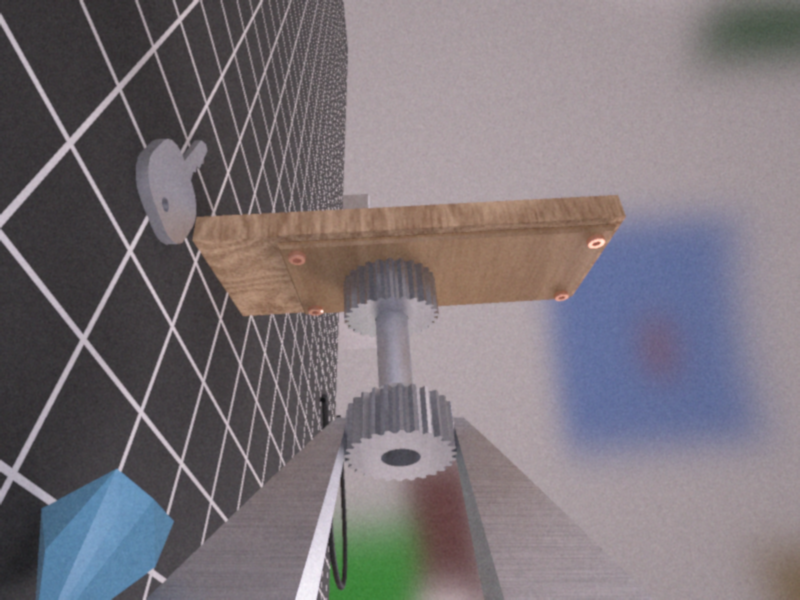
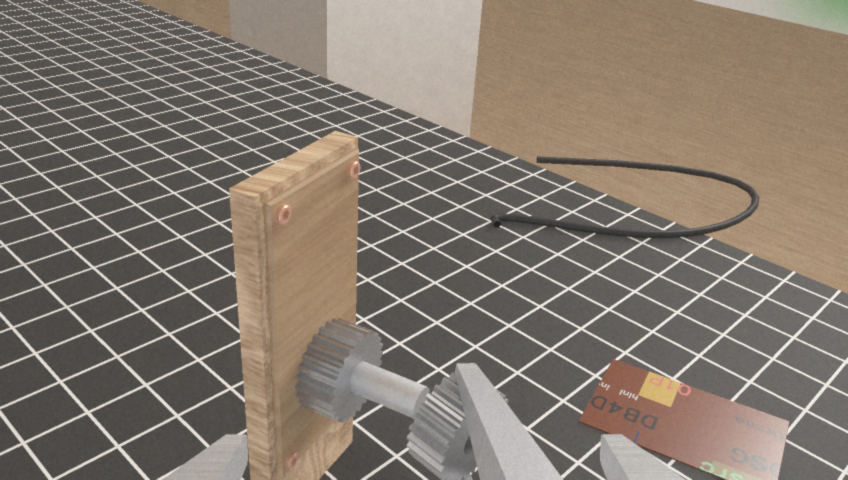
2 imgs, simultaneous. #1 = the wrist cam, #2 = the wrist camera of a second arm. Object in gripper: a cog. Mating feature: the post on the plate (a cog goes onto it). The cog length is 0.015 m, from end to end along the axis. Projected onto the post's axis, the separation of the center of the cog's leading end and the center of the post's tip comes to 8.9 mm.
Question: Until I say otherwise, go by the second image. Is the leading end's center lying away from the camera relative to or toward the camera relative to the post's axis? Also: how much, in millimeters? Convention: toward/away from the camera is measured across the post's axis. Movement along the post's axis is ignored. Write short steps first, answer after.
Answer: The second image: leading end at (442, 414), post at (421, 403)
The first image: leading end at (399, 412), post at (396, 388)
Let g be the gap along the axis, d the offset away from the second image's camera, and s the offset downward in the second image
s ≈ 0.8 mm
In the second image it looks 8.0 mm out along the axis: 0.95 g + 0.32 d = 8.0
In the first image it looks 0.4 mm across the axis (right is positive): -0.71 d - 0.7 s = 0.4
Solving: g = 8.9 mm, d = -1.4 mm
Answer: 1.4 mm toward
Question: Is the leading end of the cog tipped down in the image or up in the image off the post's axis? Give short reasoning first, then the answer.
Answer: Leading end at (442, 414)
10 mm back along its center line: (464, 430)
If it were straight, that would be at (468, 425)
The difference has a component of 6.3 px down in the image
At about 3.03 px/mm, that's 6.3 / 3.03 = 2.1 mm
Its rear end leans asin(2.1 / 10) = 12° that way, so its leading end points up in the image
Answer: up
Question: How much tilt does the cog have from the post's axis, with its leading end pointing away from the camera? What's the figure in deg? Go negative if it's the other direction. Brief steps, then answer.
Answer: Leading end at (442, 414)
10 mm back along its center line: (464, 430)
If it were straight, that would be at (468, 425)
The difference has a component of 1.3 px toward the camera
At about 0.78 px/mm, that's 1.3 / 0.78 = 1.7 mm
Its rear end leans asin(1.7 / 10) = 10° that way, so its leading end points away from the camera
Answer: 10
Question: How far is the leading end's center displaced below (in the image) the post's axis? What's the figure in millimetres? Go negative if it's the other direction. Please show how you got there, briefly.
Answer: Leading end at (442, 414), post at (421, 403)
Gap along the axis ≈ 8.9 mm
Pushed straight on, it lands at (419, 404)
Its miss has a component of 2.3 px down in the image
Scale that way ≈ 2.93 px/mm
Offset = 2.3 / 2.93 = 0.8 mm
Answer: 0.8
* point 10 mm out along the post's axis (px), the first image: (398, 417)
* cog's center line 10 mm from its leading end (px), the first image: (400, 441)
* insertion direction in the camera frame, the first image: [-0.07, -0.88, 0.47]
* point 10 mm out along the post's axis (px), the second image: (447, 413)
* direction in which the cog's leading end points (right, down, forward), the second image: [-0.72, -0.41, 0.56]
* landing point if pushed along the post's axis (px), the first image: (397, 386)
